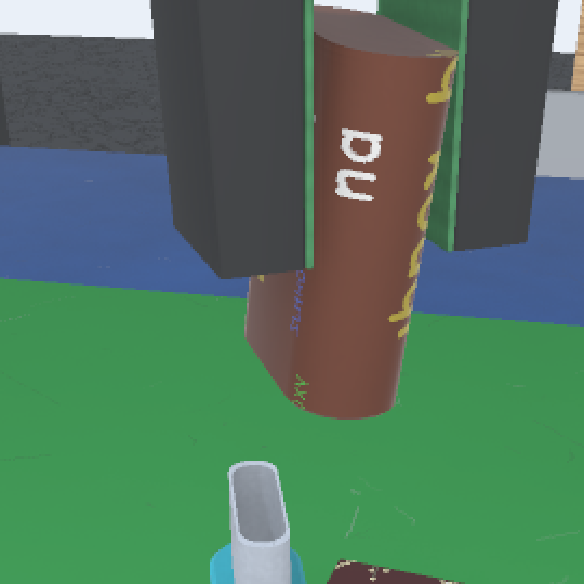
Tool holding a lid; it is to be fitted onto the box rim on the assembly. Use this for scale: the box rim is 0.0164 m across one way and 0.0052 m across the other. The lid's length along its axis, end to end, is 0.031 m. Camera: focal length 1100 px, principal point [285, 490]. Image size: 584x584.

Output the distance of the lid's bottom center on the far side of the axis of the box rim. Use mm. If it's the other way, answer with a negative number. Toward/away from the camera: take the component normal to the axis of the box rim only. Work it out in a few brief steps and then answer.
Bottom at [316, 367], box rim at [257, 501]
Gap along the axis ≈ 13.5 mm
Pushed straight on, it lands at [315, 486]
Its miss has a component of 13.9 px away from the camera
Scale that way ≈ 5.24 px/mm
Offset = 13.9 / 5.24 = 2.7 mm
Final answer: 2.7

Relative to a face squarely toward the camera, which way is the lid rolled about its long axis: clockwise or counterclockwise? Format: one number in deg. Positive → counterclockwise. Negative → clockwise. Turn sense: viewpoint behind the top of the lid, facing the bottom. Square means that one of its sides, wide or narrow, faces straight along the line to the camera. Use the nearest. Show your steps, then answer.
Across its bottom, its midline runs from [264, 369] to [367, 364]
Square to the camera, that would run from [261, 359] to [371, 374]
So it's rolled about 23° counterclockwise
Final answer: 23

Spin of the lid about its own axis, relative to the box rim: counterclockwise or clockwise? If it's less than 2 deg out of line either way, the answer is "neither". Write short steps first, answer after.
Across its bottom, its midline runs from [264, 369] to [367, 364]
Matched to the box rim, that would run from [261, 364] to [370, 370]
So it's rolled about 12° counterclockwise
Final answer: counterclockwise

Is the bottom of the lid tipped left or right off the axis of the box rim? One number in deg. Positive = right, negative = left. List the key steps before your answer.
Bottom at [316, 367]
30 mm back along its center line: [361, 35]
If it were straight, that would be at [318, 34]
The difference has a component of 43.3 px right
At about 12.21 px/mm, that's 43.3 / 12.21 = 3.5 mm
Its top leans asin(3.5 / 30) = 7° that way, so its bottom points left
Final answer: -7

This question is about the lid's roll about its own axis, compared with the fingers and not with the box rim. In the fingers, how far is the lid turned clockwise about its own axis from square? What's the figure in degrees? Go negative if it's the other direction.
0

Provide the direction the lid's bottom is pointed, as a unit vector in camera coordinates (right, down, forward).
[-0.11, 0.85, 0.52]

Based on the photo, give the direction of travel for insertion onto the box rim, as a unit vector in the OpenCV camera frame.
[0.01, 0.85, 0.53]

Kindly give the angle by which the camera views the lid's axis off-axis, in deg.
65

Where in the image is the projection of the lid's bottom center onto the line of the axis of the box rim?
[254, 380]
